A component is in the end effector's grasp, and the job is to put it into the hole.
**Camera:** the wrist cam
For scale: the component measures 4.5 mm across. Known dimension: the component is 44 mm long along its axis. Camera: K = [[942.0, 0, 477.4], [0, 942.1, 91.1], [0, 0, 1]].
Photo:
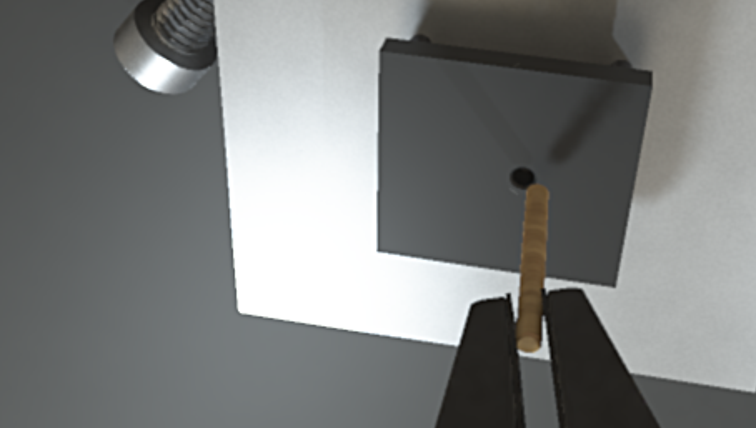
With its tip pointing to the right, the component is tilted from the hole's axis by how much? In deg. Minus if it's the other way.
-3

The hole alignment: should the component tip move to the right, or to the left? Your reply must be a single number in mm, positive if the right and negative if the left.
-3.4

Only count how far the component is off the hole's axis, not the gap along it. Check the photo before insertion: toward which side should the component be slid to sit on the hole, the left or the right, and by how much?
The left, 3.4 mm

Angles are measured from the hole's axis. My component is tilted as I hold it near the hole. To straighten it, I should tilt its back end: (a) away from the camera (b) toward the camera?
a

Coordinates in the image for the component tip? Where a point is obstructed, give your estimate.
(537, 192)

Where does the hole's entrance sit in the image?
(523, 178)

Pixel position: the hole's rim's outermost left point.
(511, 176)

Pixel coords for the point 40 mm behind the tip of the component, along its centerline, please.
(529, 327)

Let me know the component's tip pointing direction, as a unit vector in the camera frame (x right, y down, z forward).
[0.09, -0.47, 0.88]

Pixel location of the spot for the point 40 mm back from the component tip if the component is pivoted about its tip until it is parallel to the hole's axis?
(515, 330)

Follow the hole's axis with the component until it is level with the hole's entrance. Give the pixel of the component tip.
(539, 181)

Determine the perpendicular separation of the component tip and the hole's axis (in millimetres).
3.4 mm
